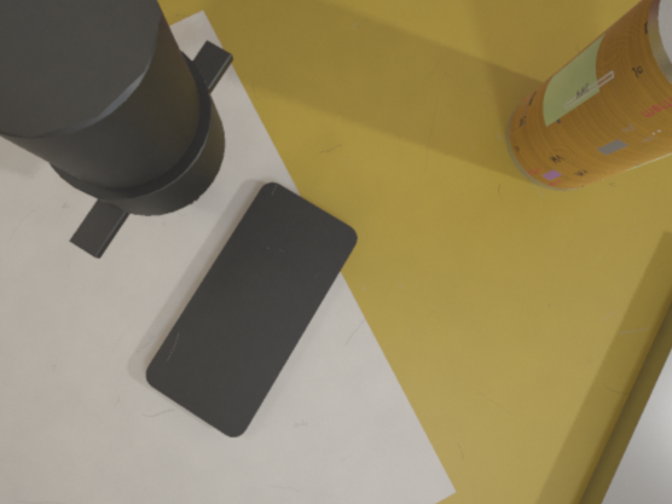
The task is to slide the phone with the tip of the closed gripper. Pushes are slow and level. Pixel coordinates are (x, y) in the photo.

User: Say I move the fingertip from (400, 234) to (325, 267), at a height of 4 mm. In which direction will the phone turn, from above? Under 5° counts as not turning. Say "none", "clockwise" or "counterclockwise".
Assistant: counterclockwise
